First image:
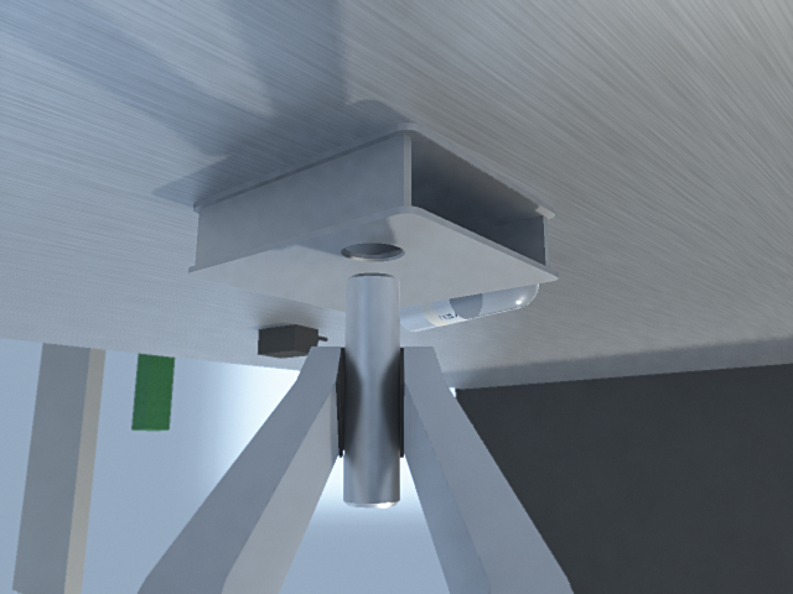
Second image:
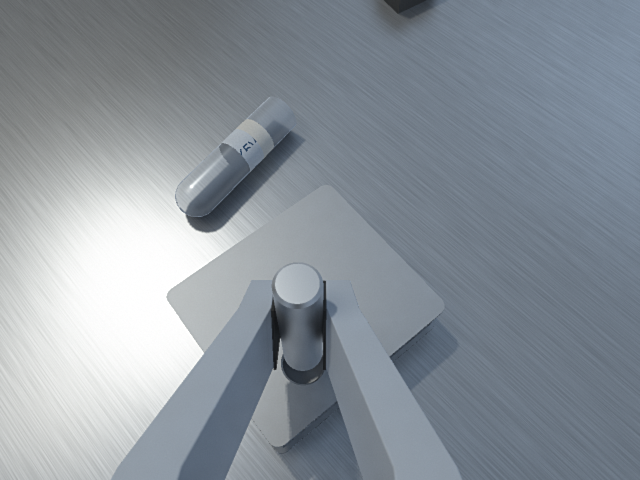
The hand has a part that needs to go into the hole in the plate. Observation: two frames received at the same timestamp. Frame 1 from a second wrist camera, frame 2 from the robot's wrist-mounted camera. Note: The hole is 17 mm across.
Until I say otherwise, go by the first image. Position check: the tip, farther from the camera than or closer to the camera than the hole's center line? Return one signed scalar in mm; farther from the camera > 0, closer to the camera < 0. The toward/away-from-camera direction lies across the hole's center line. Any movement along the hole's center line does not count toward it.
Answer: 2.2
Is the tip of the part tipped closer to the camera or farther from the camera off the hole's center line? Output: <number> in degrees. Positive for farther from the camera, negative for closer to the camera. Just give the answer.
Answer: -3
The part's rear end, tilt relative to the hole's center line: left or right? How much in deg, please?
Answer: 0 degrees
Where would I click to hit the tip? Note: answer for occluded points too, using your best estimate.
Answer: (373, 277)
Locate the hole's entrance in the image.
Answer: (373, 252)
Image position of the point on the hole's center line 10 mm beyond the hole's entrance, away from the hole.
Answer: (372, 286)
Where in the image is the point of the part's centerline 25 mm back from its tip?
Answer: (372, 365)
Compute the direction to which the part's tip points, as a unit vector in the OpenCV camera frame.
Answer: [0.00, -0.98, 0.17]
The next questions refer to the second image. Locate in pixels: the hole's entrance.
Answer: (303, 362)
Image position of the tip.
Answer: (303, 352)
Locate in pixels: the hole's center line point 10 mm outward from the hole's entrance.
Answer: (302, 355)
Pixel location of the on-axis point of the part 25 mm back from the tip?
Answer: (301, 329)
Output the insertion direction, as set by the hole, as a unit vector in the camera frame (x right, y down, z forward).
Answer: [0.00, 0.46, 0.89]
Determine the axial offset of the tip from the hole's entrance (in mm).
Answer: 6.8
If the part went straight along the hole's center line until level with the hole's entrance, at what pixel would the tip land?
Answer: (303, 357)
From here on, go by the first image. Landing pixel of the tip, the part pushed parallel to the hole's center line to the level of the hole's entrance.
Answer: (373, 255)
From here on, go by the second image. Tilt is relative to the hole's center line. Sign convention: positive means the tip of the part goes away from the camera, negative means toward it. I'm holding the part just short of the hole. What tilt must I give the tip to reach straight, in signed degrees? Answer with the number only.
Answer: 3
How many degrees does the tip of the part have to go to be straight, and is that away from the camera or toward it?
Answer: 3°, away from the camera
